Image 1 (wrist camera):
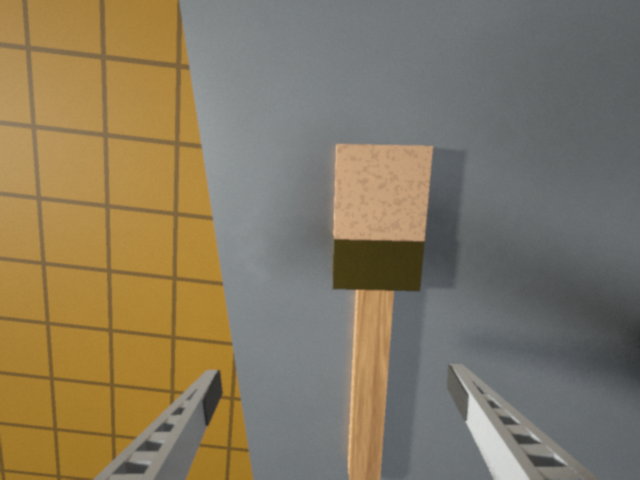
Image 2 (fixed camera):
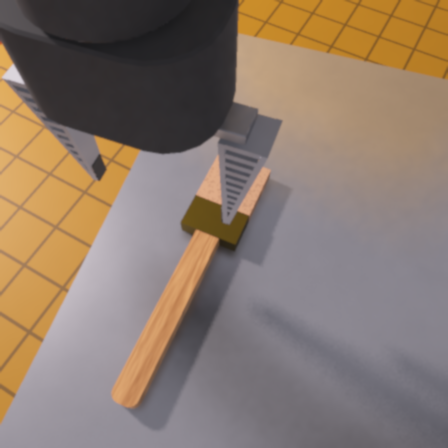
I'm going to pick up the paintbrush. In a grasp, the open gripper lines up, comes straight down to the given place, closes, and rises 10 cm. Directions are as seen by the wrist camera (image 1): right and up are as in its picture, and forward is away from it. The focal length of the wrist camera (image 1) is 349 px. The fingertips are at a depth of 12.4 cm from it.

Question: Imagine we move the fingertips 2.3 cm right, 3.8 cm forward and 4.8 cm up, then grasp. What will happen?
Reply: The fingers miss it, and close on air.
